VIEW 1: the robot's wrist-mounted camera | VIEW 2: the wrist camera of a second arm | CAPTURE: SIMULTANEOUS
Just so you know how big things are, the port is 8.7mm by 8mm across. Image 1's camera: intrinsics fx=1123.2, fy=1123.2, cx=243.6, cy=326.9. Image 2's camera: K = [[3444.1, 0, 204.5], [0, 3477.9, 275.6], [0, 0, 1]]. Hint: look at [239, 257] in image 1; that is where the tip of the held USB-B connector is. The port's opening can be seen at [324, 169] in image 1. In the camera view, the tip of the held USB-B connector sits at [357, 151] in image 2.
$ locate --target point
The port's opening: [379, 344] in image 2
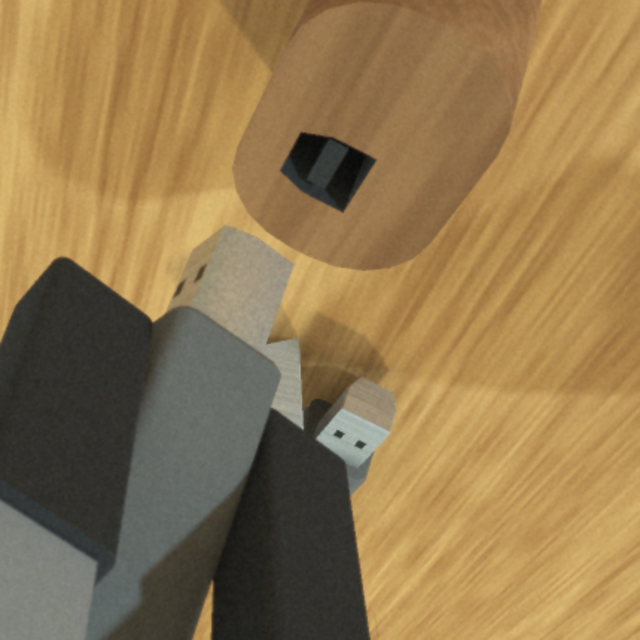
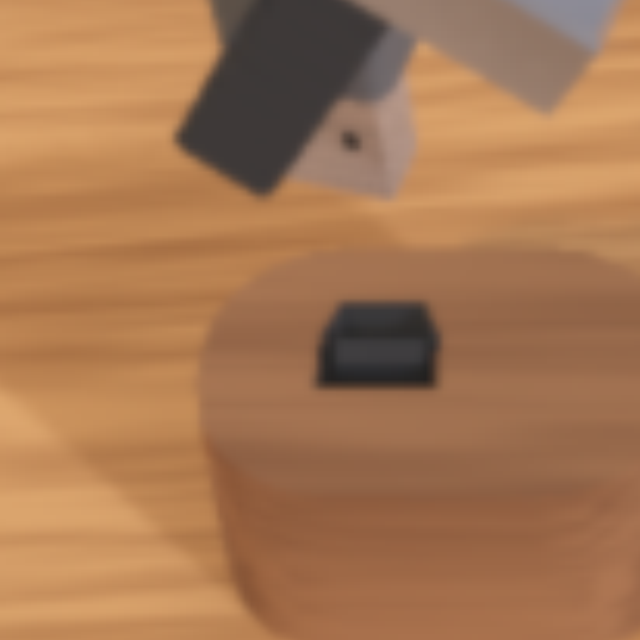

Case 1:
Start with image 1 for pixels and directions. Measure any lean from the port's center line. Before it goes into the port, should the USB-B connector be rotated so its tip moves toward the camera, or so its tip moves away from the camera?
It should be rotated so its tip moves away from the camera.
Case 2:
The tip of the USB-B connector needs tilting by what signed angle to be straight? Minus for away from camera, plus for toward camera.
-3°
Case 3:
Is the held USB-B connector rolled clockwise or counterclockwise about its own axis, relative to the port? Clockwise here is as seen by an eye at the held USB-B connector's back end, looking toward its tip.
clockwise
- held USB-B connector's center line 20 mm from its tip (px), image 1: [170, 432]
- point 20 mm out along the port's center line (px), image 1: [266, 309]
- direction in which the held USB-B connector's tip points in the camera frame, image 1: [0.29, -0.77, 0.58]
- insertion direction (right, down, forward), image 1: [0.31, -0.72, 0.61]
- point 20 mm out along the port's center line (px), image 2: [354, 149]
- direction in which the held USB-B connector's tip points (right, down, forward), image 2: [0.17, 0.62, 0.76]
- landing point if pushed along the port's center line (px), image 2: [376, 299]
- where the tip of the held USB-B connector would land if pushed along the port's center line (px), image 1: [287, 154]
